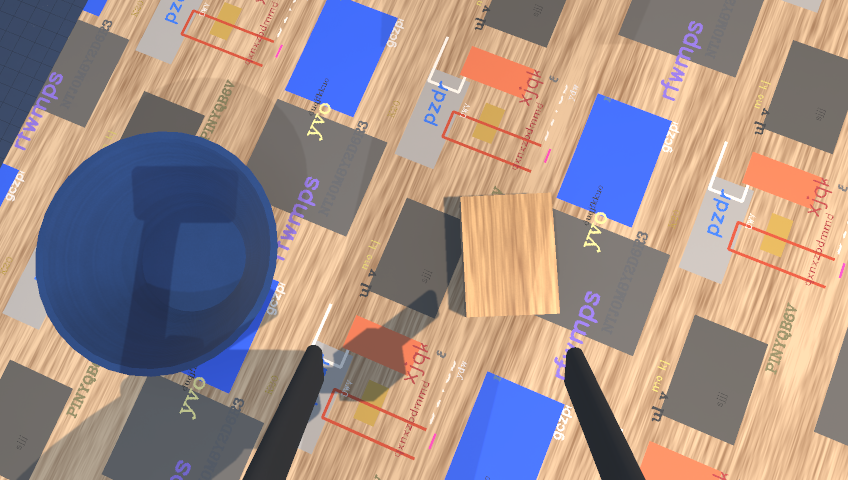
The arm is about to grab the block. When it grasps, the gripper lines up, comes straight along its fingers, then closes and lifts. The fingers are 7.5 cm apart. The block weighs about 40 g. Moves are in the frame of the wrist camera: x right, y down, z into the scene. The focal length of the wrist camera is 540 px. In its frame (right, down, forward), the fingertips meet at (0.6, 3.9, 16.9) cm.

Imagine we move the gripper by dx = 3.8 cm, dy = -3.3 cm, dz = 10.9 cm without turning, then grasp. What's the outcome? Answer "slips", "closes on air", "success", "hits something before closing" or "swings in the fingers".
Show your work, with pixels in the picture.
Open fingertips: (436, 252) and (583, 252)
Their height above the table: 1.7 cm
Way in: clear.
The fingers overlap it by 1.1 cm from their tips.
Width at the pads: 4.5 cm
Once gripped, the pads press on it head-on.
Weight: about 40 g
Center of mass: (506, 256)
The pads can hold that.
Answer: success

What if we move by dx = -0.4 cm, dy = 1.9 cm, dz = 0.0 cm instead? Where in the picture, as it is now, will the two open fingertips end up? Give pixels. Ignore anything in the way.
(312, 423) and (552, 427)

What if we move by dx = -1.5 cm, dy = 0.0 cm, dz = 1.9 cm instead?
(289, 350) and (505, 352)

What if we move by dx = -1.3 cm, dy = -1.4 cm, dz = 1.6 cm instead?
(295, 312) and (514, 313)

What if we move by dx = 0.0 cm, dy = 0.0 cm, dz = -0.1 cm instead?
(323, 363) and (564, 366)
